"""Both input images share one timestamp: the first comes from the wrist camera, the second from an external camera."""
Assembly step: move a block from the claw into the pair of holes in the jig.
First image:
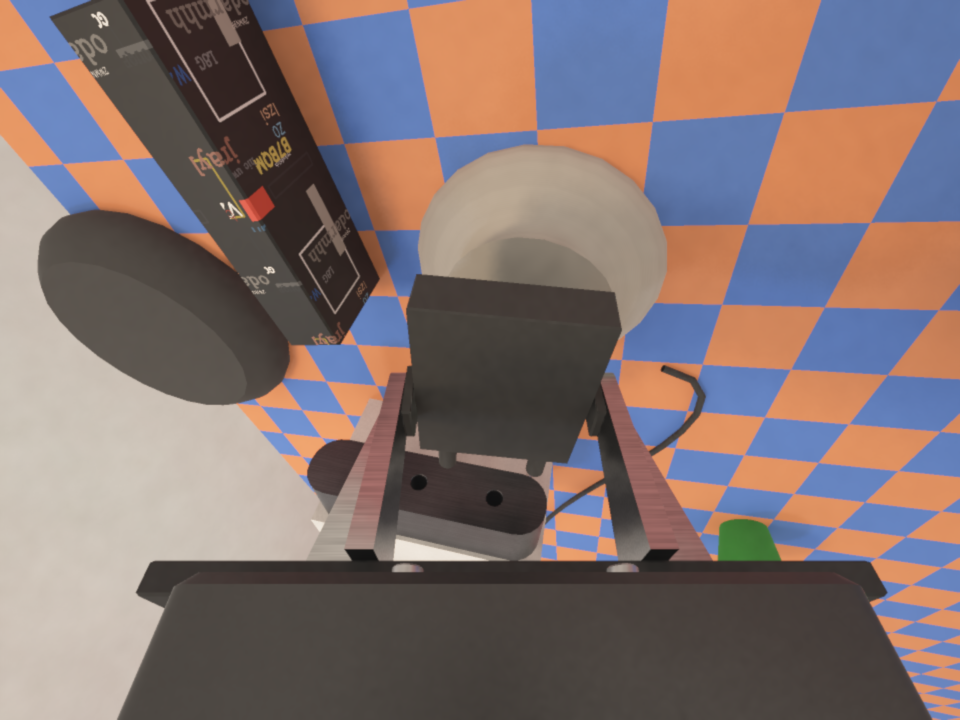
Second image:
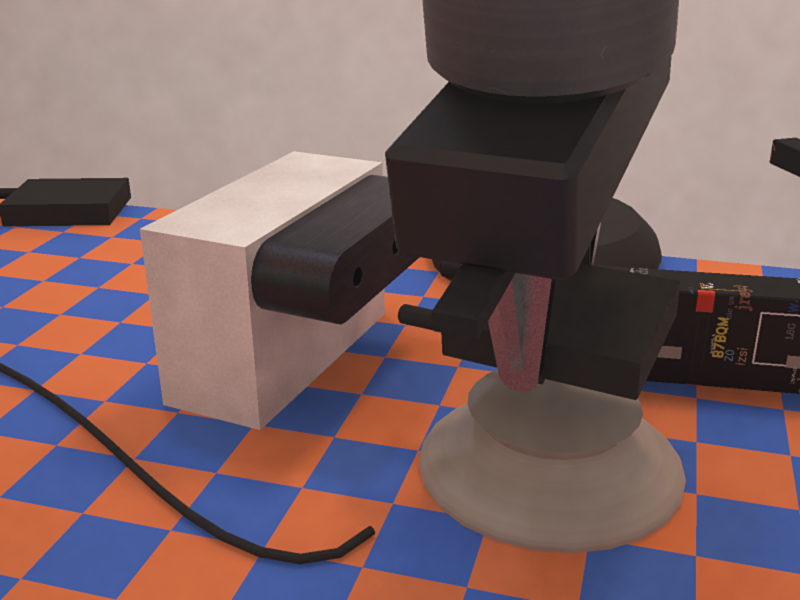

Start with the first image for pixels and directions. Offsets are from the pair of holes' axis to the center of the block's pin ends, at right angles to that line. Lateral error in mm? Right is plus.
12 mm
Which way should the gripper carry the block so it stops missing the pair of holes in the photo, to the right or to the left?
It should carry it to the left.
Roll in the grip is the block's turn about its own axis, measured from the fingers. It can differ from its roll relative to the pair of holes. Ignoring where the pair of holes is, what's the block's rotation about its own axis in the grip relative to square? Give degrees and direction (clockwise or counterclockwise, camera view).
5° clockwise
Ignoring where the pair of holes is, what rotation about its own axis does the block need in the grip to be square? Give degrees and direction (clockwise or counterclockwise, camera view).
5° counterclockwise
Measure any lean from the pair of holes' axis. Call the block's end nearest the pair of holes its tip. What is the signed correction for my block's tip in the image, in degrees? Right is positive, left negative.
3°
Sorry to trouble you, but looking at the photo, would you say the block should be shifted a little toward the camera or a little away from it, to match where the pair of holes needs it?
away
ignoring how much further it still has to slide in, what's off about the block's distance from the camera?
it's too close
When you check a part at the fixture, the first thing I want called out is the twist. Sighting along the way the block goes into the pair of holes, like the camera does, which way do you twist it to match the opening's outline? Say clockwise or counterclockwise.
clockwise
